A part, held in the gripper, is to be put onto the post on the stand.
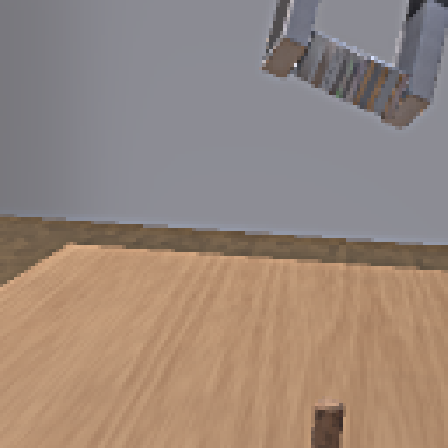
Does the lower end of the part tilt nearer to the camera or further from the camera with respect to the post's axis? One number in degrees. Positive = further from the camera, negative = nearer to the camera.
3
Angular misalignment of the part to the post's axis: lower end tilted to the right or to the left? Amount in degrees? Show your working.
Lower end at [342, 95]
10 mm back along its center line: [357, 60]
If it were straight, that would be at [345, 57]
The difference has a component of 12.2 px to the right
At about 3.56 px/mm, that's 12.2 / 3.56 = 3.4 mm
Its top leans asin(3.4 / 10) = 20° that way, so its lower end points to the left
Final answer: Left, 20°
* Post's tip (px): [329, 401]
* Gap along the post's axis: 79.3 mm
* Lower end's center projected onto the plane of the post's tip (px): [319, 358]
